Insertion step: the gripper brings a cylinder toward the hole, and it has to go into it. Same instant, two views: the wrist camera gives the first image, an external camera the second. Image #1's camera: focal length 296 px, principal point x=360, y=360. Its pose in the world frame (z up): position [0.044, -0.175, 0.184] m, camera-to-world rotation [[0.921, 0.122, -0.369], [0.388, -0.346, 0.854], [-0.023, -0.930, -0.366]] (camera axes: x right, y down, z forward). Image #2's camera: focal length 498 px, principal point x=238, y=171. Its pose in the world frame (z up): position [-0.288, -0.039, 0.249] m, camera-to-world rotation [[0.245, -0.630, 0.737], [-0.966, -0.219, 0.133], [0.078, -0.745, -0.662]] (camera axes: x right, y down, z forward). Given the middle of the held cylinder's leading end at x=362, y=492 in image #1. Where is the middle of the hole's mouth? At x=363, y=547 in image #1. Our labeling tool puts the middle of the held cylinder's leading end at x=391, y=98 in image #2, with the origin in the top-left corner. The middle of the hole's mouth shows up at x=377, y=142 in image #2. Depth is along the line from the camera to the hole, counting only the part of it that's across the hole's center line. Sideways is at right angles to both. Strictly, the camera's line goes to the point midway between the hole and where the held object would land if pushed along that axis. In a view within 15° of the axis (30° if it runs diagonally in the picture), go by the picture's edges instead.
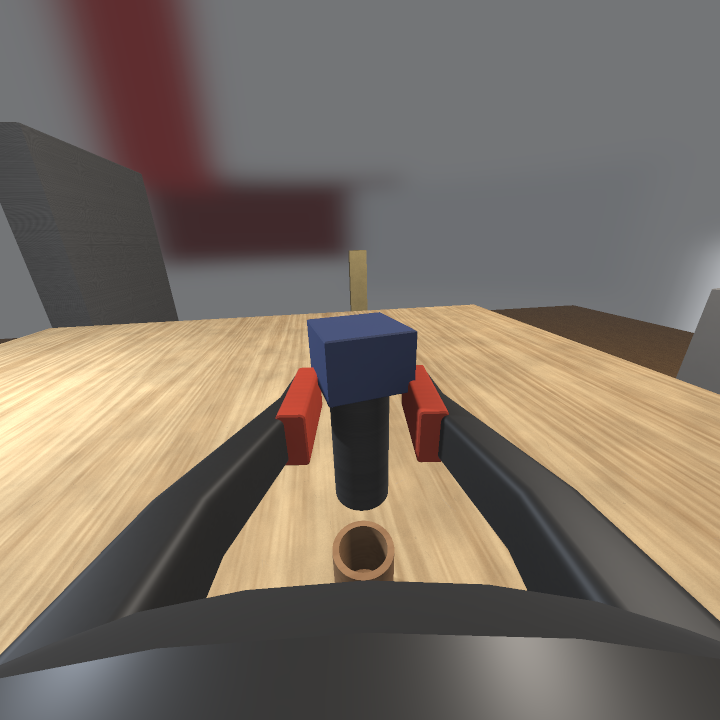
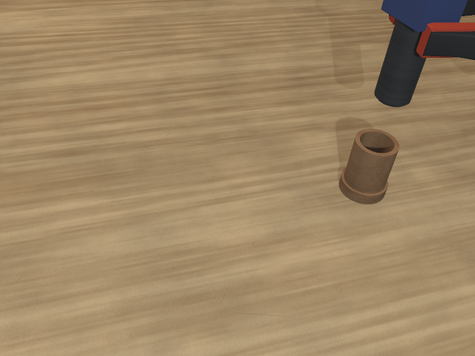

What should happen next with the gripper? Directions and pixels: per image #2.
It's lined up and straight, so slide it straight in.
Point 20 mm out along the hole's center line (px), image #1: x=362, y=517
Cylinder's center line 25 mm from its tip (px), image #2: x=403, y=64
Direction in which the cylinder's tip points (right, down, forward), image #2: [-0.08, 0.74, 0.66]
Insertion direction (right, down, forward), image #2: [-0.08, 0.75, 0.66]
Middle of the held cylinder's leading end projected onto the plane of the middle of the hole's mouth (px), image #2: x=377, y=141
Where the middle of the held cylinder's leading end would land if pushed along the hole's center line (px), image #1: x=363, y=547
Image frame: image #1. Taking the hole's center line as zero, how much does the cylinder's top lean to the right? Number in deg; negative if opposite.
0
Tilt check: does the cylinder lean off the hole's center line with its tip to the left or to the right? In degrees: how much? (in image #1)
0°
